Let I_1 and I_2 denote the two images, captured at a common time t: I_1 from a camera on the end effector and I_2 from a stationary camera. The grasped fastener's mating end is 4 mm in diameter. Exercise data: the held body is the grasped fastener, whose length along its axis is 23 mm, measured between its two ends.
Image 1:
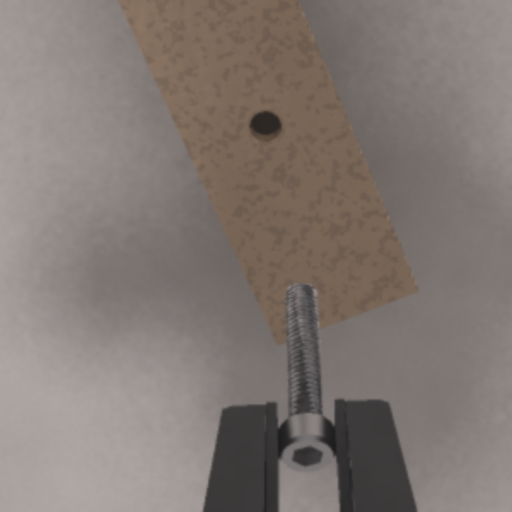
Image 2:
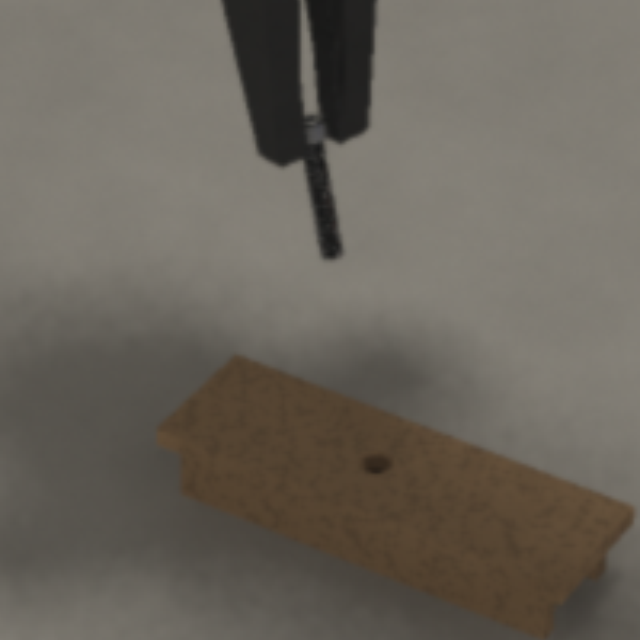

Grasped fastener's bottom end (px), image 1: (301,293)
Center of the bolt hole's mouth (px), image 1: (265,127)
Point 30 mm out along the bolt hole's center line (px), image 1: (265,210)
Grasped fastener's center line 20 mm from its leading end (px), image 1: (306,432)
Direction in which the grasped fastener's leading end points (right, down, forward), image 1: [-0.04, -0.53, 0.85]
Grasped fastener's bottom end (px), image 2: (332,256)
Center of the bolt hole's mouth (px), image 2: (375,461)
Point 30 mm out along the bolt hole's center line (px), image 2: (379,314)
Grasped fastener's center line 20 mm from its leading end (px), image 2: (310,137)
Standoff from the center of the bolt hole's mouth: 39.1 mm
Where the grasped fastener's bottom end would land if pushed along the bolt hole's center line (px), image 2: (329,450)
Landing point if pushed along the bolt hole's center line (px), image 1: (293,168)
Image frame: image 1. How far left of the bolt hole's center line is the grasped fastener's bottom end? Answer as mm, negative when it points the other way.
-4.2
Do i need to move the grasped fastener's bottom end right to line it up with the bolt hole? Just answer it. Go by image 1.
No
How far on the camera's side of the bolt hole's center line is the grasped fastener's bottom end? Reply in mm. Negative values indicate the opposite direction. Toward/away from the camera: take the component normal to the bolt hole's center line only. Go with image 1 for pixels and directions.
-6.9
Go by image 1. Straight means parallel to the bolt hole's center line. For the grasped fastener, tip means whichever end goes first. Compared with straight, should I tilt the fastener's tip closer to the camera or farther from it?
Farther from the camera.
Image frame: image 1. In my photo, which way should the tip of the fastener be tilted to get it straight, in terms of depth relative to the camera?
Away from the camera
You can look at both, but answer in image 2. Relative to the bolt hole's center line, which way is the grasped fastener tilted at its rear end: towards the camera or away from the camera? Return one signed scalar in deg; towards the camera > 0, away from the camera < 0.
-14.5
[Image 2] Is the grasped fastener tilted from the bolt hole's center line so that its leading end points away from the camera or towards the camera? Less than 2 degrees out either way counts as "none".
Towards
